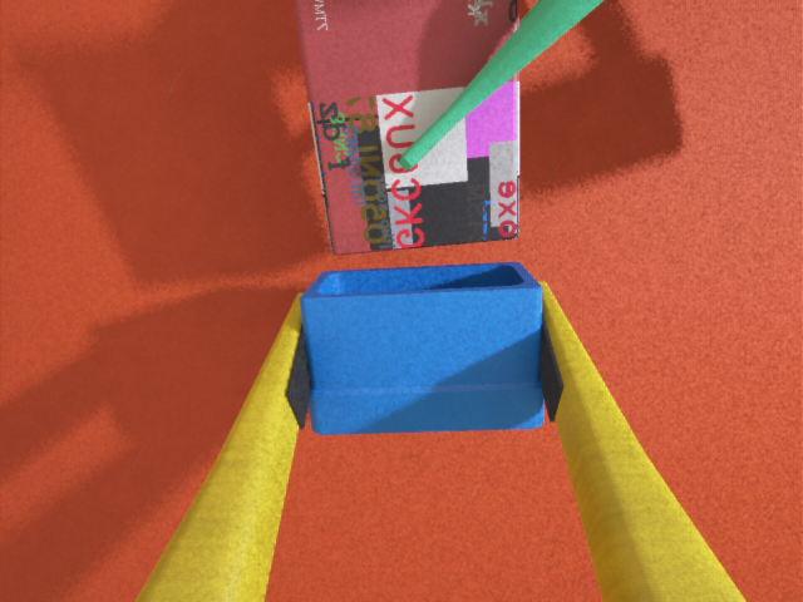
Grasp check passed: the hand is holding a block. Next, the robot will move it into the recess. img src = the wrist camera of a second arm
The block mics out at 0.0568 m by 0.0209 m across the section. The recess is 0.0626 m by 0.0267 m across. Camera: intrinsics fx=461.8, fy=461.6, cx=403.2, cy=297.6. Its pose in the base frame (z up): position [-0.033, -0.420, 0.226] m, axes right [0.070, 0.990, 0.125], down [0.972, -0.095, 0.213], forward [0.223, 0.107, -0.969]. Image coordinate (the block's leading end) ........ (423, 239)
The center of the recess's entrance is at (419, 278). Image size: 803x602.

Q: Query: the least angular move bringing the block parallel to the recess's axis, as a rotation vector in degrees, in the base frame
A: [0, -5, -3]
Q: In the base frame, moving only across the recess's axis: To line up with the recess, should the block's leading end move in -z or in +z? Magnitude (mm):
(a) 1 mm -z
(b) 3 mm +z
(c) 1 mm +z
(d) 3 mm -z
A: b
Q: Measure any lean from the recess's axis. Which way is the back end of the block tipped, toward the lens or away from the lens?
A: Toward the lens
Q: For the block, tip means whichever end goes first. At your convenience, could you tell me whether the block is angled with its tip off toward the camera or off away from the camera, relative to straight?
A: Away
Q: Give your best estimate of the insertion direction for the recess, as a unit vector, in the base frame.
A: [1.00, 0.00, -0.07]
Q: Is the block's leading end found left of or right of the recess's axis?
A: Right
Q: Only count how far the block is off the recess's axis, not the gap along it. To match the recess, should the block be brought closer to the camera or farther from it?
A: Closer
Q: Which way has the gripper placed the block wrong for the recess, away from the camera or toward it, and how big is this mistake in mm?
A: Away from the camera, 4 mm.
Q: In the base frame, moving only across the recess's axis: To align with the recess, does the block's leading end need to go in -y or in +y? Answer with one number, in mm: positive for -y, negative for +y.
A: 2
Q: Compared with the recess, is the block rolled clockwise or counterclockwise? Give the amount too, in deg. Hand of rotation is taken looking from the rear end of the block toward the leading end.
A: Counterclockwise, 3 degrees
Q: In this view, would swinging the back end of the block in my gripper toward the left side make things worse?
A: Yes
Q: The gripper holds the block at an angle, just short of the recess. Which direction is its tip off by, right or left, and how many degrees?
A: Right, 2 degrees
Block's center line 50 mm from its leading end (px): (409, 64)
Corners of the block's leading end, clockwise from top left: (340, 239), (503, 223), (517, 238), (333, 255)
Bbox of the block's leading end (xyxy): [333, 223, 517, 255]
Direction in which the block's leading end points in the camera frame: [0.09, 0.92, 0.38]
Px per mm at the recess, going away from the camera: 0.8
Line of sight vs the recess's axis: 75 degrees
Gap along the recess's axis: 12 mm
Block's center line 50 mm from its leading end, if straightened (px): (415, 66)
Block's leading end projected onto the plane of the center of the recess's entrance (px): (425, 275)
